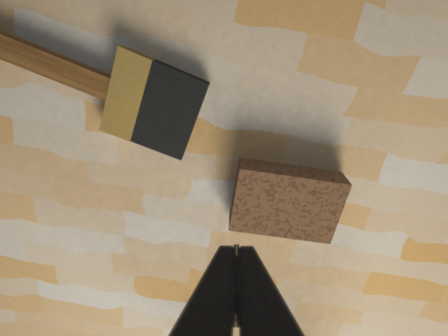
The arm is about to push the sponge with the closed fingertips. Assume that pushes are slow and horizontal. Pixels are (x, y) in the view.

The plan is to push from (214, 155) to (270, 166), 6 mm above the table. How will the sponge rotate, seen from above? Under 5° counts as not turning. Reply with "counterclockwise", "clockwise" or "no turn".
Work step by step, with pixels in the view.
In the view, it goes mostly right.
The center of mass is at (285, 201). Projected to the push's height, it's at (284, 197).
The push's line passes above the center of mass.
Pushing right, above the center of mass, turns it clockwise.
Answer: clockwise
